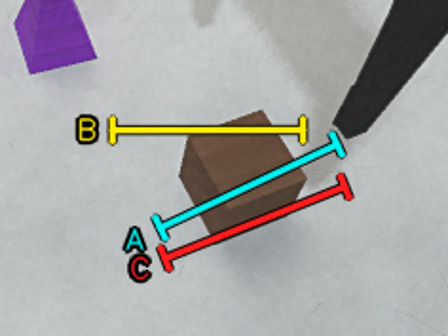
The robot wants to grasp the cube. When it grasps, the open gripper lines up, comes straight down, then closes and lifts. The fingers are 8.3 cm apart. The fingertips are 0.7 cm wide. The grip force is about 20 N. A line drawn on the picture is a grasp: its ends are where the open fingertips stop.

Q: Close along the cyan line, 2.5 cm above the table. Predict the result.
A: It's held firmly, and lifts cleanly.
